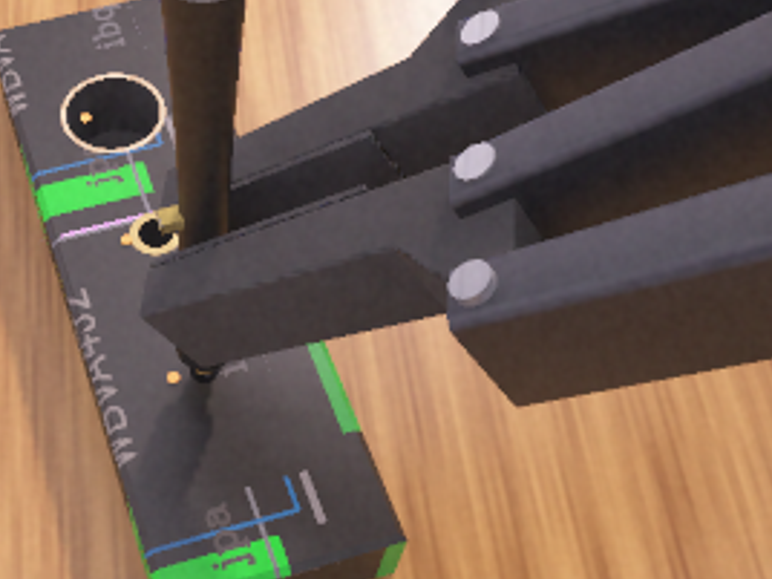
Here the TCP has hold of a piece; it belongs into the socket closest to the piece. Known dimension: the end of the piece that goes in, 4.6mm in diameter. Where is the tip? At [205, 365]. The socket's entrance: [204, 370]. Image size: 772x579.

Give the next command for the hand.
It's lined up and straight, so guide it straight in.

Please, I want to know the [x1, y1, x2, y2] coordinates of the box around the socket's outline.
[189, 357, 219, 383]

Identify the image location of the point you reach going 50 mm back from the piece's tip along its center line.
[204, 150]

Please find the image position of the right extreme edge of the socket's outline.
[219, 369]

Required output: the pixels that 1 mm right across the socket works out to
6.1

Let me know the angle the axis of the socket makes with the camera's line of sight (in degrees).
31 degrees

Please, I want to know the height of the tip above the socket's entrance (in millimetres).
2 mm

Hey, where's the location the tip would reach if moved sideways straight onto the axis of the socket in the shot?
[204, 365]

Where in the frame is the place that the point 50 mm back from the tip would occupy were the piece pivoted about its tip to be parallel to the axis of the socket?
[201, 148]

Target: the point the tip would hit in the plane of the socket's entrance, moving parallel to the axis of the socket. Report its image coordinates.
[205, 370]
